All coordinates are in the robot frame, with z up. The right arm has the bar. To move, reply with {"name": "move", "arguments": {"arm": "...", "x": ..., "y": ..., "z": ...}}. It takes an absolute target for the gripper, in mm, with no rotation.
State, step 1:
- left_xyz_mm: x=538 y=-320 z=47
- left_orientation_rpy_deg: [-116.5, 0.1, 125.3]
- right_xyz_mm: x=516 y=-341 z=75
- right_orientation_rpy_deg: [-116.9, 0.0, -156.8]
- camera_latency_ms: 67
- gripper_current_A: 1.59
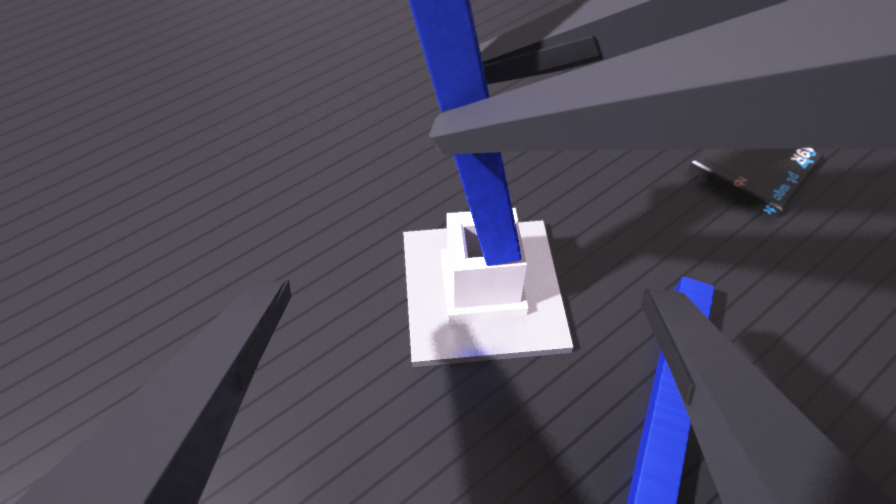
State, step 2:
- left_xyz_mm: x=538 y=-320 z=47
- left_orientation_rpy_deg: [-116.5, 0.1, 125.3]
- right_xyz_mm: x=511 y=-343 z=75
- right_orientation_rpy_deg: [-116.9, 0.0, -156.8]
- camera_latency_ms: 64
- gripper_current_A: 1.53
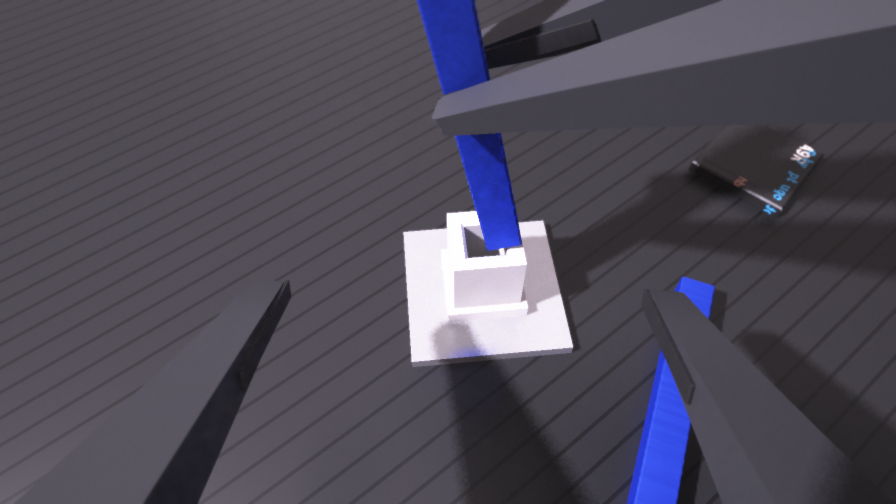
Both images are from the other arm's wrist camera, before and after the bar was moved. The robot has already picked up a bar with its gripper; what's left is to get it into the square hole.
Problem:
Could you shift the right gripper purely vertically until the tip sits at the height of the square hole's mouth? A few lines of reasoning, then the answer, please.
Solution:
Now at x=511 y=-343 z=75
Move by x=0 y=0 z=-1
x: 511 + 0 = 511
y: -343 + 0 = -343
z: 75 - 1 = 74
So: {"name": "move", "arguments": {"arm": "right", "x": 511, "y": -343, "z": 74}}
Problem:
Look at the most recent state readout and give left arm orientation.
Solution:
[-116.5, 0.1, 125.3]
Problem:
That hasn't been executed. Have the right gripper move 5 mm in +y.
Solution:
{"name": "move", "arguments": {"arm": "right", "x": 511, "y": -338, "z": 75}}
